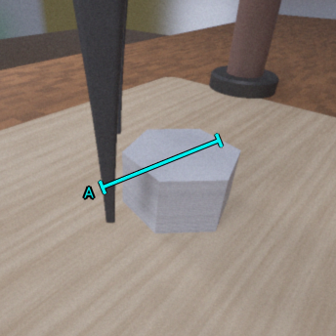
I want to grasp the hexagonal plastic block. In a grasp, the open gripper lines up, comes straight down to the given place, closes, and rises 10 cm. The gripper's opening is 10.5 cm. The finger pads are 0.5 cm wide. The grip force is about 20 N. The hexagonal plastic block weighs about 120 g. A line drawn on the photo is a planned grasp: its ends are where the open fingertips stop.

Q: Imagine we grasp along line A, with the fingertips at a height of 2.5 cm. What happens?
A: It's held firmly, and lifts cleanly.
